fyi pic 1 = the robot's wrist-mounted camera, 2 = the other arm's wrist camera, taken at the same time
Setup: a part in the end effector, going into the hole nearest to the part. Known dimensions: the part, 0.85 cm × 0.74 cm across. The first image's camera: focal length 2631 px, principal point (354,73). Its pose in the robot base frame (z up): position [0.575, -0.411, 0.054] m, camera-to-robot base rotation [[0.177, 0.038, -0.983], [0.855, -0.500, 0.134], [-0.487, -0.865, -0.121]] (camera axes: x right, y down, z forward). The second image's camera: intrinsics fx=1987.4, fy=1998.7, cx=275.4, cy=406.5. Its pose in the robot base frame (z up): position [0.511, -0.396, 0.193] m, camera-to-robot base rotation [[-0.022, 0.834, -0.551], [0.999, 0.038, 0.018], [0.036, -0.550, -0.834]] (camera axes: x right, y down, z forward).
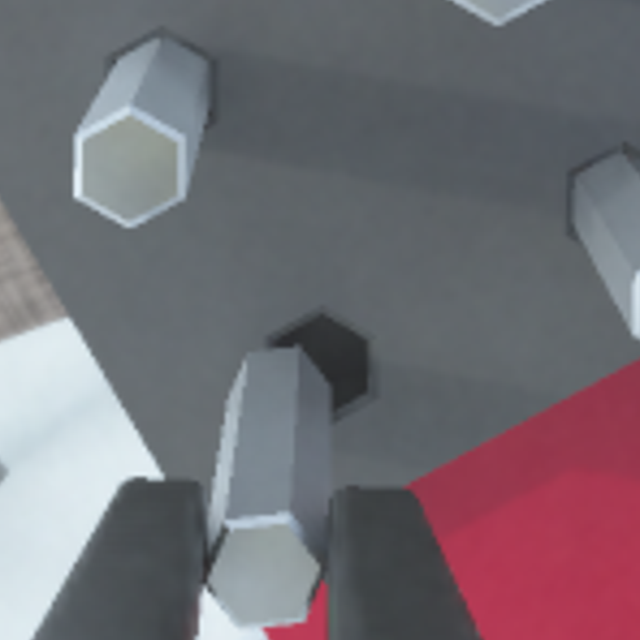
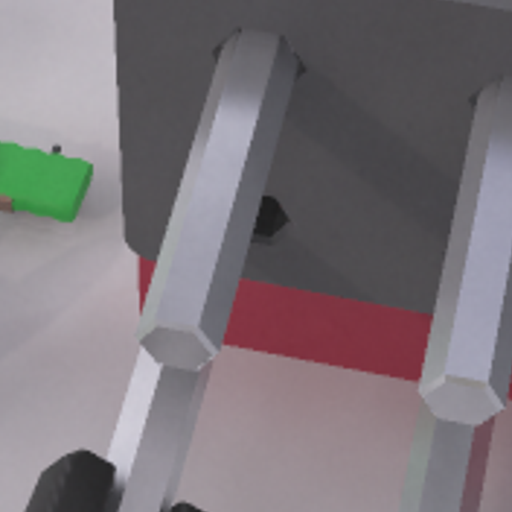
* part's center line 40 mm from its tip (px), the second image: (136,492)
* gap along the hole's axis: 0.2 mm
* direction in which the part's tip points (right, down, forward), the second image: [0.21, -0.81, 0.55]
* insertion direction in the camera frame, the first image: [-0.02, -0.13, 0.99]
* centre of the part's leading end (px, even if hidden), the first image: (279,390)
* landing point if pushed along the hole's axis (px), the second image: (219,211)
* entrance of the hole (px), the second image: (252,218)
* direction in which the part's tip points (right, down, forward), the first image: [-0.01, -0.12, 0.99]
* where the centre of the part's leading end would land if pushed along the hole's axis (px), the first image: (279,390)

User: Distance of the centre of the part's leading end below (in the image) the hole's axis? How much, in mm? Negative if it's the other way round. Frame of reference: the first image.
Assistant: 1.9

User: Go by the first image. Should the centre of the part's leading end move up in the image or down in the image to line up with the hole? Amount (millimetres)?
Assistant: up, 1.9 mm
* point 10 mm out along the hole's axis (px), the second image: (234,283)

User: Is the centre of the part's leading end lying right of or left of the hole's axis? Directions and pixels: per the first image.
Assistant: left

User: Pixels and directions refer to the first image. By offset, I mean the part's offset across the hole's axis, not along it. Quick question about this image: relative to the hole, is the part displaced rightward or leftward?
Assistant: It's displaced leftward.
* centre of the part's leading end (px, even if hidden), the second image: (219,212)

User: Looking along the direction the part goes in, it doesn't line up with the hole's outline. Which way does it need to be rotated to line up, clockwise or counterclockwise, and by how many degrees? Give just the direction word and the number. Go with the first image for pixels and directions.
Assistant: counterclockwise 22

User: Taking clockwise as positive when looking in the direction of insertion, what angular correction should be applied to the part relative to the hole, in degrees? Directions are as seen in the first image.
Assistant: -22°
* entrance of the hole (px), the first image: (322,368)
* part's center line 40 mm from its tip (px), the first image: (267,532)
